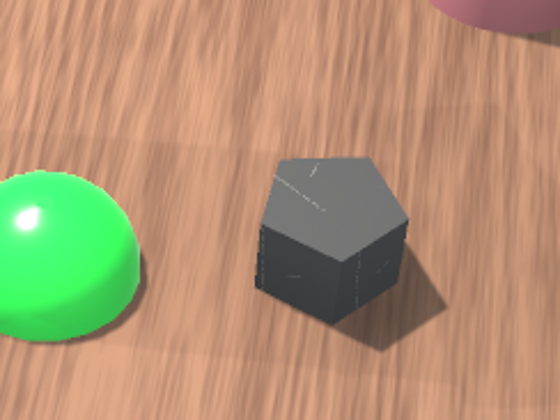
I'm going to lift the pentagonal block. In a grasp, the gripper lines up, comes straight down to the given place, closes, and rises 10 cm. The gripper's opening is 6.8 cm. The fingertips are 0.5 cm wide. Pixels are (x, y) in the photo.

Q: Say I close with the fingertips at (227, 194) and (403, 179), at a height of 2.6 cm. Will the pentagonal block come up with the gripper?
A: Yes
